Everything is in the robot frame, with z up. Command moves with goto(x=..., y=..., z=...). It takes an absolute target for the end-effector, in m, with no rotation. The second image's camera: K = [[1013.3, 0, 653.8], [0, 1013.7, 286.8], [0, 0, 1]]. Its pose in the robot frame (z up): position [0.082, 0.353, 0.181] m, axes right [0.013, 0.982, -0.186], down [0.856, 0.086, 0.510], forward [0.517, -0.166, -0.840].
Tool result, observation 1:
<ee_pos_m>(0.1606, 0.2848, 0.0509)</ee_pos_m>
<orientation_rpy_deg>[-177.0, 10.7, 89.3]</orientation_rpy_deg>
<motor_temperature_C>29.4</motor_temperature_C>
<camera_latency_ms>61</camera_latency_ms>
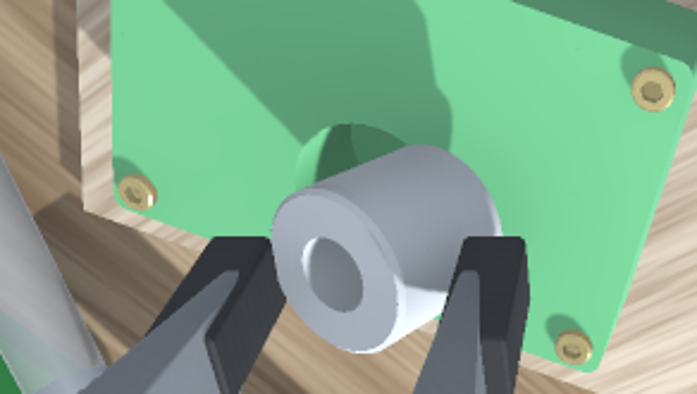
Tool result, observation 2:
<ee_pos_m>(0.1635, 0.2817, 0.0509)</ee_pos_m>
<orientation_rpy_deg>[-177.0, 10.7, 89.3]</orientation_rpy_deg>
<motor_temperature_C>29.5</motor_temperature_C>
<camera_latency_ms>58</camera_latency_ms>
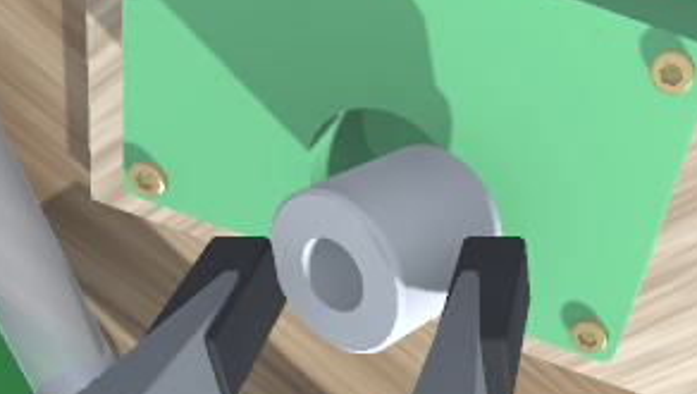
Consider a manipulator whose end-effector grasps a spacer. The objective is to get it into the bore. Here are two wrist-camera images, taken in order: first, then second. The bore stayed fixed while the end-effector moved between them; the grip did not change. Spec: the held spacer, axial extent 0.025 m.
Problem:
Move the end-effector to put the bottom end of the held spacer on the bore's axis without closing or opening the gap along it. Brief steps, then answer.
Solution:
Now at (0.1635, 0.2817, 0.0509)
Move by (-0.0044, -0.0115, 0.0000)
x: 0.1635 - 0.0044 = 0.1591
y: 0.2817 - 0.0115 = 0.2702
z: 0.0509 + 0.0000 = 0.0509
Answer: goto(x=0.1591, y=0.2702, z=0.0509)
